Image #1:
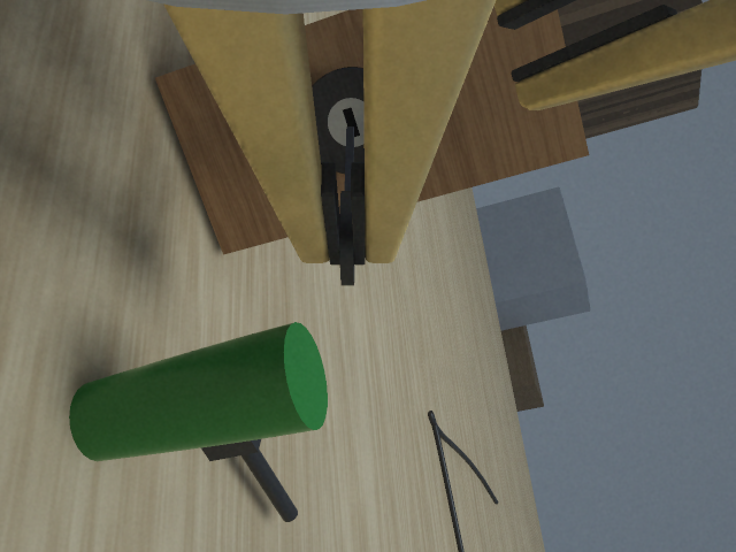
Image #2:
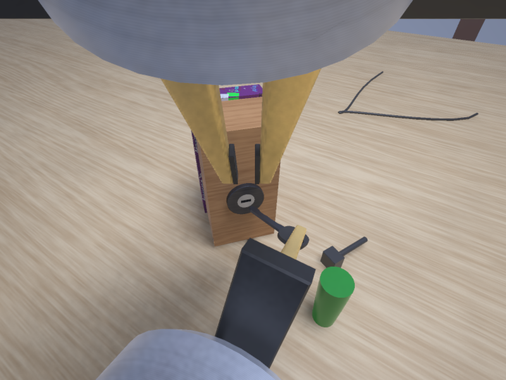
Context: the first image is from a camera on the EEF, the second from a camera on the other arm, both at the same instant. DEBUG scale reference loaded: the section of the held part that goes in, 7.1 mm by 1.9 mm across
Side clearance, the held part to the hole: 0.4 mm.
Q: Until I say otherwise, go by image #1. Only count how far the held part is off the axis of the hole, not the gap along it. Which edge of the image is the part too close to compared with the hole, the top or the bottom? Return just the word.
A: bottom
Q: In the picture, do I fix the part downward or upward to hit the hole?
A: Fix it upward in the picture.
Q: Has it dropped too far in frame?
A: Yes
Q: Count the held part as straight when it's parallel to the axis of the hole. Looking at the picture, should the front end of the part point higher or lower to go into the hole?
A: lower
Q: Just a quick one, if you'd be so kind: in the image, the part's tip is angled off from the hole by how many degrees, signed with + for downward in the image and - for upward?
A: -29.5°
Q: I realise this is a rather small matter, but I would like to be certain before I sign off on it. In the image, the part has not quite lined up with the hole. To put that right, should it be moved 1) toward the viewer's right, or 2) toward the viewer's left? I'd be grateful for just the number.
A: 2
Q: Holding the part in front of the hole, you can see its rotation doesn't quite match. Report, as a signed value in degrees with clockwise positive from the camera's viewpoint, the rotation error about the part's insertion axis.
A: +20.0 degrees
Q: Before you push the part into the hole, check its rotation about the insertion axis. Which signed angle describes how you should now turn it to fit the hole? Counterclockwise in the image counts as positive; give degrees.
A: +20.0°
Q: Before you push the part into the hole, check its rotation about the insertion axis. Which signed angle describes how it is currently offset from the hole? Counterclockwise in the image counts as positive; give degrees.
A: -20.0°
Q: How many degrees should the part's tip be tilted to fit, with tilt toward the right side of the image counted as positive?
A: 7.8°
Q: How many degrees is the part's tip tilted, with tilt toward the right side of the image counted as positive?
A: -7.8°
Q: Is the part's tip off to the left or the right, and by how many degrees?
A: The left, 7.8°
